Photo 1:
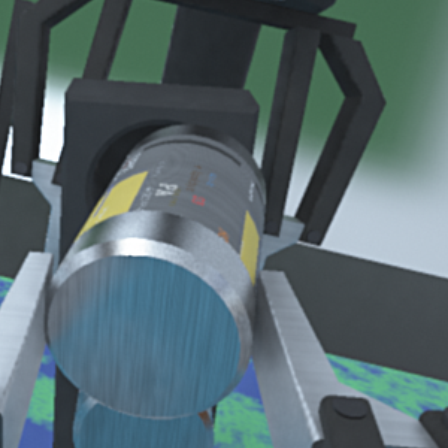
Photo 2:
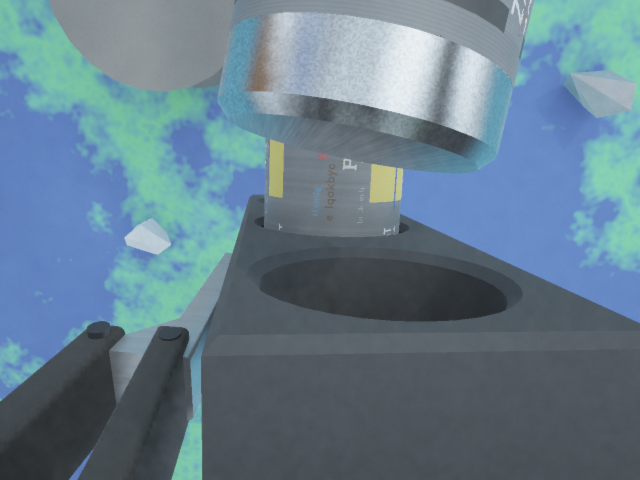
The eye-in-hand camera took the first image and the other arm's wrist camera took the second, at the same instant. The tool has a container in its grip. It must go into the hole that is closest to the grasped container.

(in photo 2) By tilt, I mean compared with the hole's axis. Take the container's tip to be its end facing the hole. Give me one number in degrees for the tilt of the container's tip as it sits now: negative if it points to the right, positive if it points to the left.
+9°

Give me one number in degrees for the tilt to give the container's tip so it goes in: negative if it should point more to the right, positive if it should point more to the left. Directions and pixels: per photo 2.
-9°

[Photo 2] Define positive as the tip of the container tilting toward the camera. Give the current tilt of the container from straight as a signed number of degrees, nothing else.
7

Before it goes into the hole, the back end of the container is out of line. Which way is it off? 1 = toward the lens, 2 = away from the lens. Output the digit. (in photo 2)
2

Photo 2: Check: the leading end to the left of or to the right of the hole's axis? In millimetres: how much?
Left, 5.7 mm

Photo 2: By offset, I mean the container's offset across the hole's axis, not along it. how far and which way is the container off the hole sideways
5.7 mm left

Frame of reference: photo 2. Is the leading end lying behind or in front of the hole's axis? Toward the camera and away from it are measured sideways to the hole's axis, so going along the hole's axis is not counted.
In front

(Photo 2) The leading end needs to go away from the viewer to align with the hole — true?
Yes
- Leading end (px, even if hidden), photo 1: [191, 192]
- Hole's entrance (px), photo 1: [159, 193]
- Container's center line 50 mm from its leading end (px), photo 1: [160, 283]
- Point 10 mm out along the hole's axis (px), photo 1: [159, 204]
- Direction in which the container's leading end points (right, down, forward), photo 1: [0.24, -0.43, 0.87]
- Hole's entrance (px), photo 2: [379, 273]
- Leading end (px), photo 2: [351, 147]
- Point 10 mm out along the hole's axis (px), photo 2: [383, 218]
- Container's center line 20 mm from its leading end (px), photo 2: [380, 11]
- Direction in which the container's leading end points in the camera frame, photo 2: [-0.20, 0.98, 0.08]
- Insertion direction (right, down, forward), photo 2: [-0.04, 0.98, 0.19]
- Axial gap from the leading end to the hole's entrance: 21.8 mm
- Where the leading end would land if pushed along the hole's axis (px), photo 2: [344, 287]
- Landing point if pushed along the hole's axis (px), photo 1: [187, 169]
